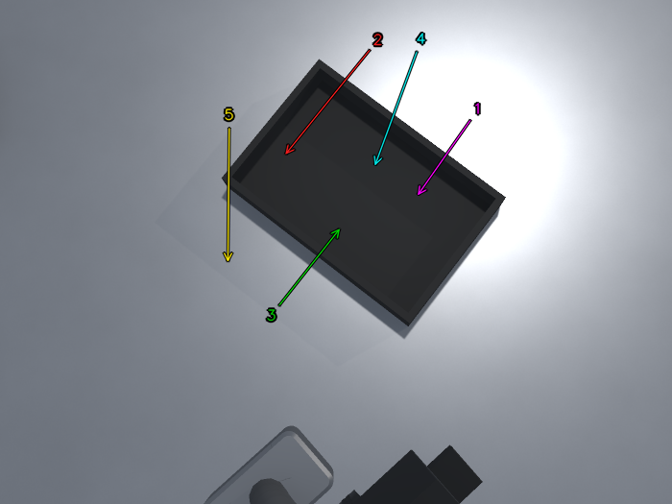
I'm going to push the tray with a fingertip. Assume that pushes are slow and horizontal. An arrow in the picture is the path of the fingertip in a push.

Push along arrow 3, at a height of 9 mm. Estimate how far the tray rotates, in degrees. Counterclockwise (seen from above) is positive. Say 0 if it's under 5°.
0
